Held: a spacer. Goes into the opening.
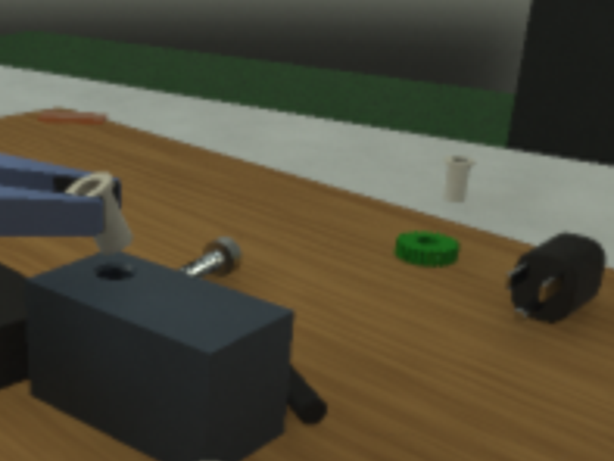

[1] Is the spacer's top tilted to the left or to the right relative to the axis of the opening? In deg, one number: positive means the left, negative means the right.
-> +23
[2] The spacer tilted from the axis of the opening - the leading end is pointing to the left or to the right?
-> right
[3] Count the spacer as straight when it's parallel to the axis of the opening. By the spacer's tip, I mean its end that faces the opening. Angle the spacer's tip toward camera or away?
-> toward
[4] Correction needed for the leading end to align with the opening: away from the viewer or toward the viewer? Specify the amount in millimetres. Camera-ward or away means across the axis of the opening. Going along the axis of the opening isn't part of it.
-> Hard to tell from this view: somewhere between 4.0 mm toward and 7.0 mm away. A closer look or another angle would help.
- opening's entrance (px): (115, 271)
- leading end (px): (116, 243)
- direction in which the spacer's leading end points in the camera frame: [0.39, 0.76, 0.52]
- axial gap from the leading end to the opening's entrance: 8.6 mm
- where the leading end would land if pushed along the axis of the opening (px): (116, 270)
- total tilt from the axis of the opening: 25°
